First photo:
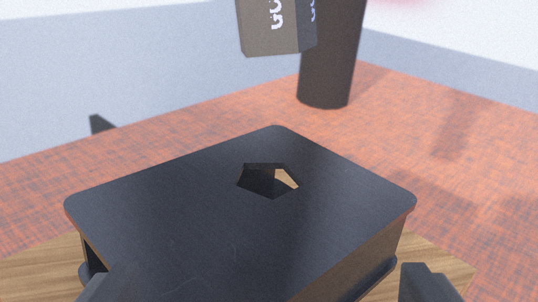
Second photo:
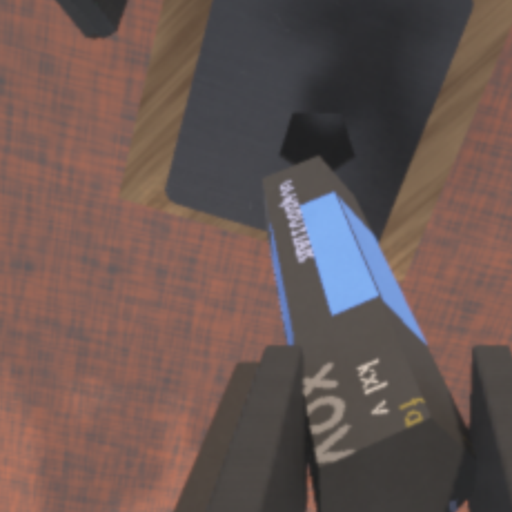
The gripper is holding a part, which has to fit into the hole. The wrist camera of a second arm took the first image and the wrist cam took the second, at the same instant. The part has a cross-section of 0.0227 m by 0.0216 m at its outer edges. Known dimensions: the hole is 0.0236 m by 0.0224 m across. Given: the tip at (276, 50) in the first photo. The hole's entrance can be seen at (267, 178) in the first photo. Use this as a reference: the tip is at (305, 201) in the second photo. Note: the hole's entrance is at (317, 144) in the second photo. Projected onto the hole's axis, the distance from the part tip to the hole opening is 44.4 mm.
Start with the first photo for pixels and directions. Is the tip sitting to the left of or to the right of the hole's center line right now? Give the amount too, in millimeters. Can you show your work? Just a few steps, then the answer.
Tip at (276, 50), hole at (267, 178)
Gap along the axis ≈ 44.4 mm
Pushed straight in, it lands at (265, 179)
Its miss has a component of 2.4 px to the left
Scale that way ≈ 2.94 px/mm
Offset = 2.4 / 2.94 = 0.8 mm
Answer: Left, 0.8 mm

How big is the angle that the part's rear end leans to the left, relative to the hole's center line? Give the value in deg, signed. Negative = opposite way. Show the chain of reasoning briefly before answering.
Tip at (276, 50)
10 mm back along its center line: (273, 13)
If it were straight, that would be at (280, 13)
The difference has a component of 6.9 px to the left
At about 3.65 px/mm, that's 6.9 / 3.65 = 1.9 mm
Its rear end leans asin(1.9 / 10) = 11° that way, so its tip points to the right
Answer: 11

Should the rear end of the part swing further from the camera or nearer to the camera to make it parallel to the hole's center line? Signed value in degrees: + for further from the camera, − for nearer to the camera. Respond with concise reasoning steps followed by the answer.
Tip at (276, 50)
10 mm back along its center line: (273, 13)
If it were straight, that would be at (280, 13)
The difference has a component of 0.9 px further from the camera
At about 0.72 px/mm, that's 0.9 / 0.72 = 1.2 mm
Its rear end leans asin(1.2 / 10) = 7° that way, so its tip points nearer to the camera
Answer: -7

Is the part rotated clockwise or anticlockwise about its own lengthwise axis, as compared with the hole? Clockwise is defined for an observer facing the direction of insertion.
Anticlockwise
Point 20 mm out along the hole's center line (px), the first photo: (272, 125)
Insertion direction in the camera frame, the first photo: [-0.08, 0.86, 0.50]
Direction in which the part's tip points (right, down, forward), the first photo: [0.10, 0.92, 0.38]
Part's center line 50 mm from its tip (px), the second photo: (346, 328)
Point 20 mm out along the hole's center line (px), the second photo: (312, 168)
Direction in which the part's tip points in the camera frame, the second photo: [-0.25, -0.39, 0.88]
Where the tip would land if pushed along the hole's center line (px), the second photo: (318, 141)
